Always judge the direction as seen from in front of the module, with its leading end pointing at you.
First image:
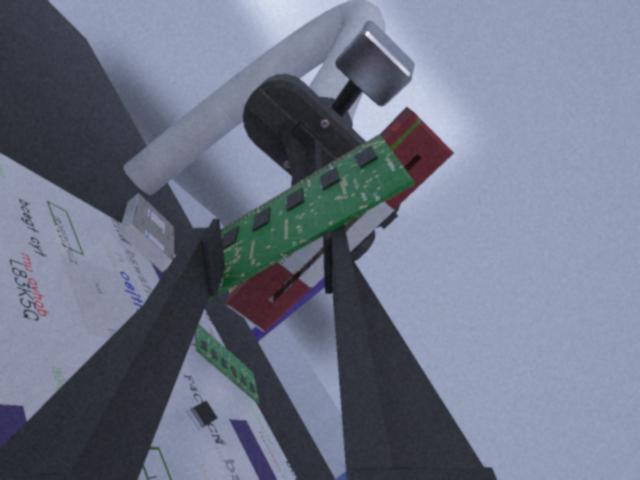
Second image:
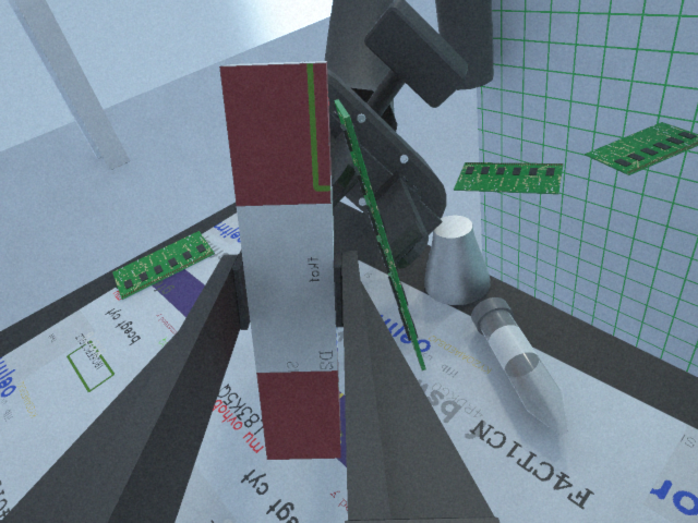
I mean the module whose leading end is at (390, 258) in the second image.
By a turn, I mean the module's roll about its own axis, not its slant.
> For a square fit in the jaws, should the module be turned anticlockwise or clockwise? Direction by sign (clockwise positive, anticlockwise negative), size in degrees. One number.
-29.9
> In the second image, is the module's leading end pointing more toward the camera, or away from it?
toward
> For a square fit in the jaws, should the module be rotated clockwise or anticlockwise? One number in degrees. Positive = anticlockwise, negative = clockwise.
29.9
